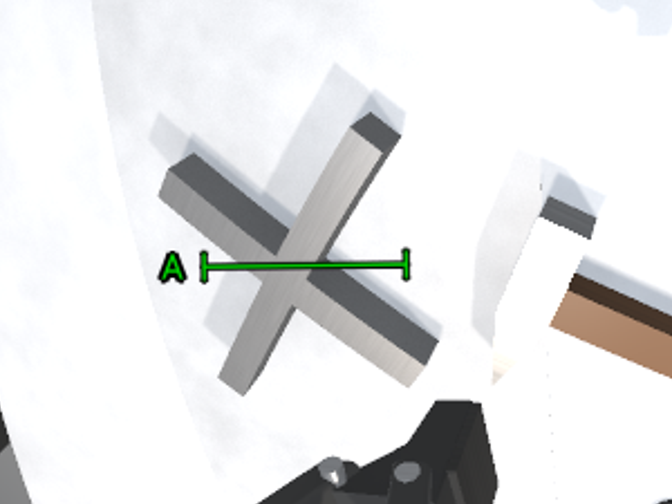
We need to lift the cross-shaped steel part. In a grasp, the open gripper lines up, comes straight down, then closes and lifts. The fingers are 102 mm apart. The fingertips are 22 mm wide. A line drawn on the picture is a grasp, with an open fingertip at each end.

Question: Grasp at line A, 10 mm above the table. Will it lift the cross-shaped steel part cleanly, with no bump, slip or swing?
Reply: Yes
